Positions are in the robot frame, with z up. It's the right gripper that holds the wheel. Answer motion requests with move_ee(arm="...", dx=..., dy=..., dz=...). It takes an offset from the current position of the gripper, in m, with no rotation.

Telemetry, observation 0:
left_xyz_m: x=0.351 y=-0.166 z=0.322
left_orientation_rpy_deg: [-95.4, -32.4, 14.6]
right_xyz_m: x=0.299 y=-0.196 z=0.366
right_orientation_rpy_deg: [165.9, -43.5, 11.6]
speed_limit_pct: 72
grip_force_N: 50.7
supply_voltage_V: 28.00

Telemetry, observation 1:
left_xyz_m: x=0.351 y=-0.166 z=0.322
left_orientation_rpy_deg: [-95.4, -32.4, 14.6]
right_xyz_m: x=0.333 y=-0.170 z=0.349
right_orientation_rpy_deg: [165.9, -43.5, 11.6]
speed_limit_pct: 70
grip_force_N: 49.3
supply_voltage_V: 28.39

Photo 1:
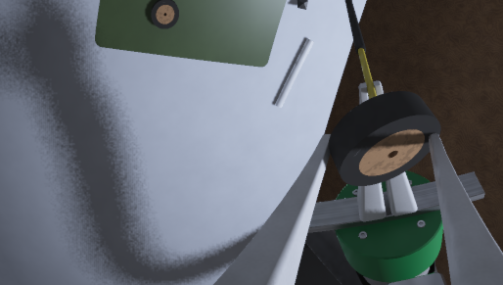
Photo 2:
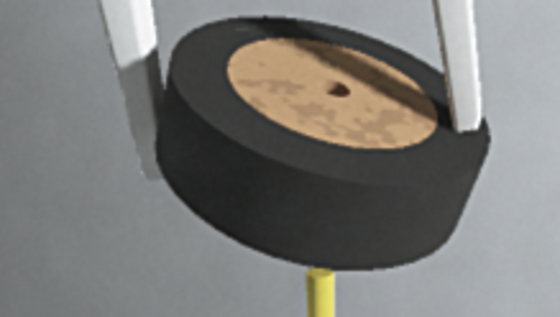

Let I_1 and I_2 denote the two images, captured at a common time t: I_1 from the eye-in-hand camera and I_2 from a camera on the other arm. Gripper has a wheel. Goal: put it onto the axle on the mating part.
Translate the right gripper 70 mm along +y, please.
move_ee(arm="right", dx=0.000, dy=0.070, dz=0.000)
